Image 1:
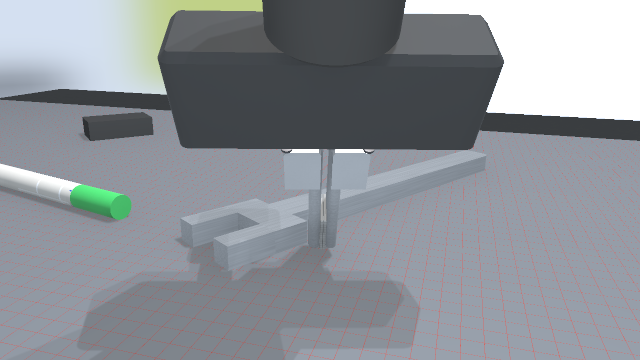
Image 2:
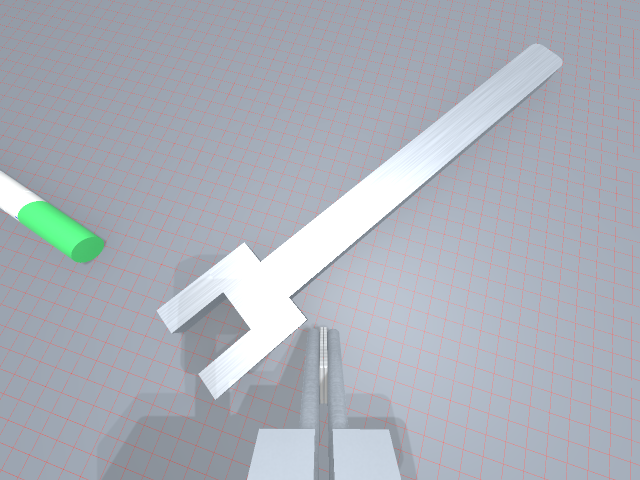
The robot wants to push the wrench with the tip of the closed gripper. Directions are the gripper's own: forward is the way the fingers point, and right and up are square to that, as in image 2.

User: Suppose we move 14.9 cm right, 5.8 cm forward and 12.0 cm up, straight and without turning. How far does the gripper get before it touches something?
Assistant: All the way

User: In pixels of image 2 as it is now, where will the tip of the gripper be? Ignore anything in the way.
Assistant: (588, 92)

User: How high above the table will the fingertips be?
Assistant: 2.3 cm

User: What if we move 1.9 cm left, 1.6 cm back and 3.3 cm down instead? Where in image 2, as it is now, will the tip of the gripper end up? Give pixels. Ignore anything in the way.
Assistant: (281, 426)
